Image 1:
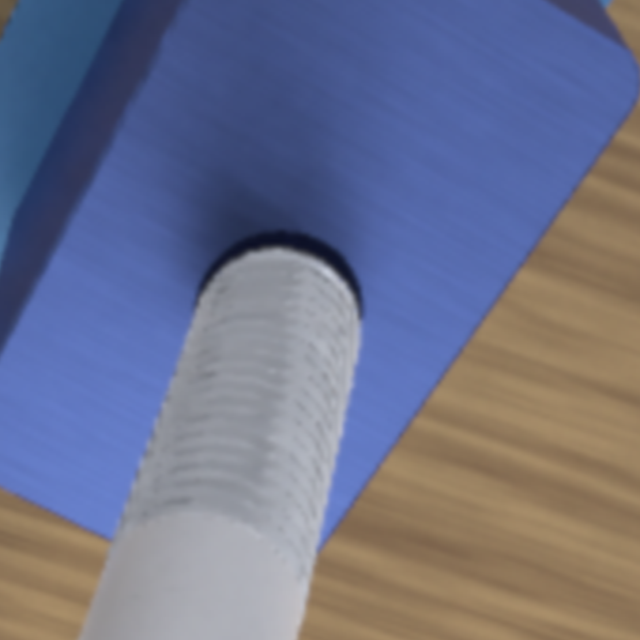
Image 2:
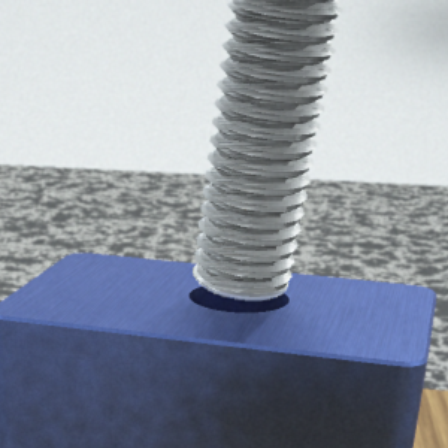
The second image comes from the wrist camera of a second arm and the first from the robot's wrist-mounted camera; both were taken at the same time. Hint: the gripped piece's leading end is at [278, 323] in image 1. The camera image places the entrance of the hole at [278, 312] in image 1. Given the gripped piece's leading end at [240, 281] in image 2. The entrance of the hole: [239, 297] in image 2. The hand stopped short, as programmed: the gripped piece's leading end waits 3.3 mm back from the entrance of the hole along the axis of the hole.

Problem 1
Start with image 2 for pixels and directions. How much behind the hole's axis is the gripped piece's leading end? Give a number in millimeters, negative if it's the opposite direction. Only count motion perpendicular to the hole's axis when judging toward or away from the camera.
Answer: 0

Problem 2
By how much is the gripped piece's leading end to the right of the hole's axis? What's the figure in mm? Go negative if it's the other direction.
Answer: 0

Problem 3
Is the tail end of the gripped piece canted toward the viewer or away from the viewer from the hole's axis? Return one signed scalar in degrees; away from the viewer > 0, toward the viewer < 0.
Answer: -7.0

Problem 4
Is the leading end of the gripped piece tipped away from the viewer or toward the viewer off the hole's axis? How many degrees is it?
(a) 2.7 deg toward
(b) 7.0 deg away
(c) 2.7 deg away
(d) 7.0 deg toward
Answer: b
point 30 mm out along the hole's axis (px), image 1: [283, 425]
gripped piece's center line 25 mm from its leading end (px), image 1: [249, 427]
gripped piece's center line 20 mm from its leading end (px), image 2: [256, 181]
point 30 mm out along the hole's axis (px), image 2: [249, 139]
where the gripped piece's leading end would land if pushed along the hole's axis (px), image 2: [239, 297]
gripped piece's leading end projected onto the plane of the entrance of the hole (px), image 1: [278, 312]
